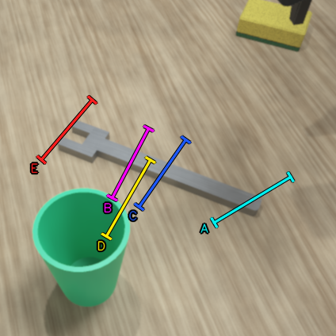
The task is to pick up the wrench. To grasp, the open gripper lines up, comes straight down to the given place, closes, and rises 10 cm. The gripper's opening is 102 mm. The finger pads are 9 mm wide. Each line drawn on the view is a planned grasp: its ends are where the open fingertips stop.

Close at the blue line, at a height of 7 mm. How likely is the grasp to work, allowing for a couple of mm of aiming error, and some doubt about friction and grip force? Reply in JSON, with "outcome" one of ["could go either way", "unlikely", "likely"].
{"outcome": "likely"}
